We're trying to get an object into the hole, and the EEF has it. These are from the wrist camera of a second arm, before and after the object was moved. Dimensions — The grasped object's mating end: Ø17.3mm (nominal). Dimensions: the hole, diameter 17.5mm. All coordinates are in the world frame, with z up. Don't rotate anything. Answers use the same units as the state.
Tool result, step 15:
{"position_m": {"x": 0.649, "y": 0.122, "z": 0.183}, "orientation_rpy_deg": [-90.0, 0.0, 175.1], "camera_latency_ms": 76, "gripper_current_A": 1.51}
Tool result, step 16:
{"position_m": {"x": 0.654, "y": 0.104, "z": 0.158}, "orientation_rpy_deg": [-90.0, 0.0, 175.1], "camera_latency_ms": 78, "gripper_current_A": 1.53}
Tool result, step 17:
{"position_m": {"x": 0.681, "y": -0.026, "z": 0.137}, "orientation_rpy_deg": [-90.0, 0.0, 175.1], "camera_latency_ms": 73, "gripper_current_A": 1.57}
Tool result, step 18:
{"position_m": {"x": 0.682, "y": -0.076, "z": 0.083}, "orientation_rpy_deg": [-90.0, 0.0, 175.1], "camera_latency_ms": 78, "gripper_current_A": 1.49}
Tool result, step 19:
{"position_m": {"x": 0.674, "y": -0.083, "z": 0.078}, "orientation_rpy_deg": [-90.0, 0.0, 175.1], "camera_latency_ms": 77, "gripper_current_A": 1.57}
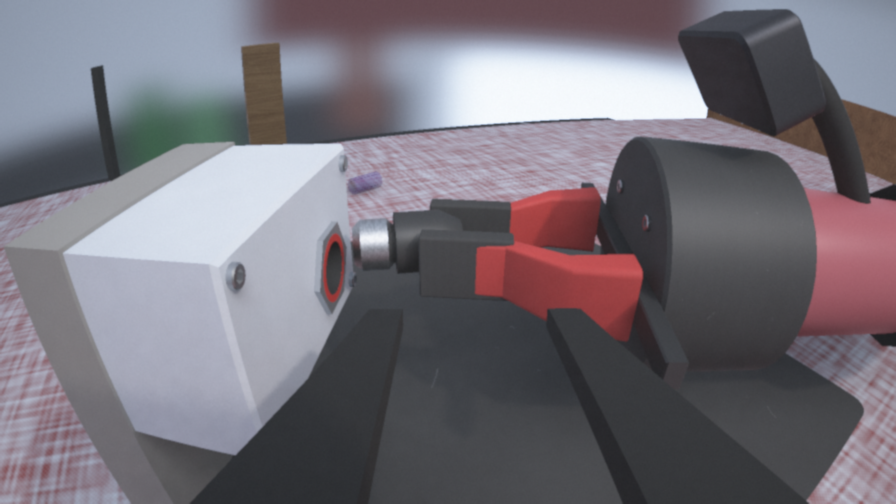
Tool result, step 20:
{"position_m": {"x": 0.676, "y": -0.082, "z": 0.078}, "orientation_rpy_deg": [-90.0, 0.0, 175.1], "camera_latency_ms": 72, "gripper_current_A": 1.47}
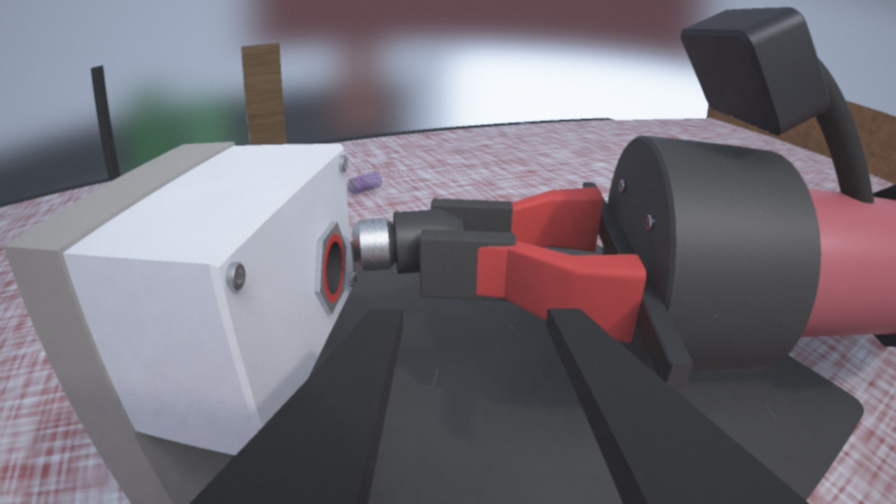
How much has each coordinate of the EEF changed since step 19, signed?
{"x": 0.002, "y": 0.001, "z": 0.000}

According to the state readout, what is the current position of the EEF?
{"x": 0.676, "y": -0.082, "z": 0.078}

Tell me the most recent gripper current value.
1.47 A
